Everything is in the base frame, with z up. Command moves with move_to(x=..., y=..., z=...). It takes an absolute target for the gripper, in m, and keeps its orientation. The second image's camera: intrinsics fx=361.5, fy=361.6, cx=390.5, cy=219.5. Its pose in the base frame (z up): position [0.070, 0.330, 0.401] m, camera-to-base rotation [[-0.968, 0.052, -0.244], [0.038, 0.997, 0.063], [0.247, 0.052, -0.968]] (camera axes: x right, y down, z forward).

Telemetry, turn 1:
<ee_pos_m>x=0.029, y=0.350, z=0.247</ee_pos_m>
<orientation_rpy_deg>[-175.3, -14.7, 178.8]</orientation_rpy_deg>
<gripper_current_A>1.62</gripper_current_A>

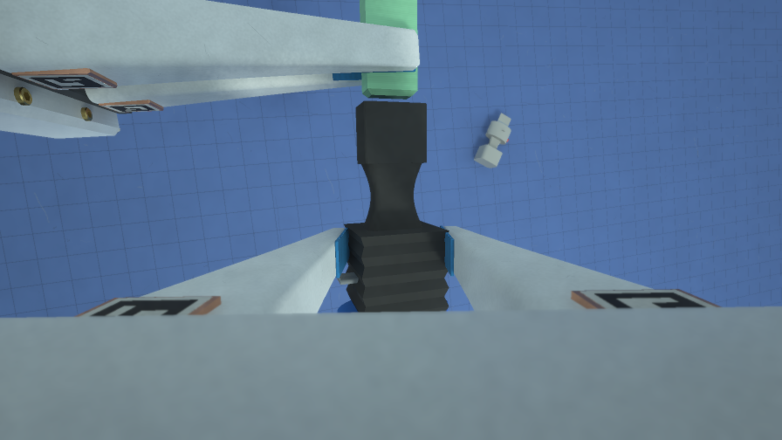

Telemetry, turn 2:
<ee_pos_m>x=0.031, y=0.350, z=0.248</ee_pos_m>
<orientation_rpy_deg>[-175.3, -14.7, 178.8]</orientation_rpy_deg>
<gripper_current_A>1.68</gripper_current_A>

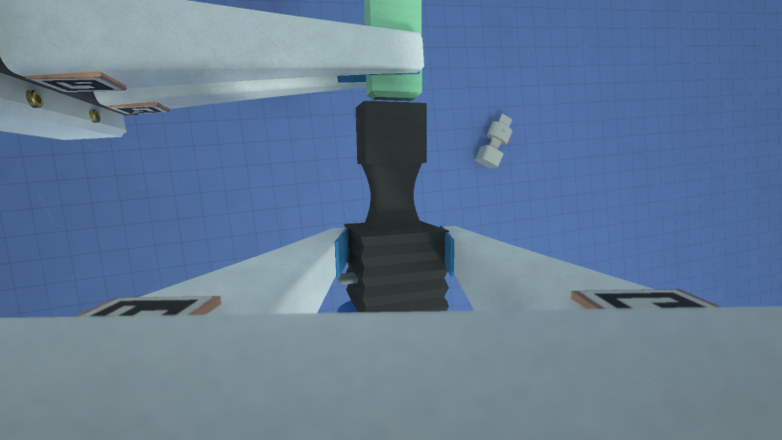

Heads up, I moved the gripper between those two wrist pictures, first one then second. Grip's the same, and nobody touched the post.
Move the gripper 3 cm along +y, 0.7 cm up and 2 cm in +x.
move_to(x=0.051, y=0.380, z=0.255)

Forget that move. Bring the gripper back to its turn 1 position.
move_to(x=0.029, y=0.350, z=0.247)
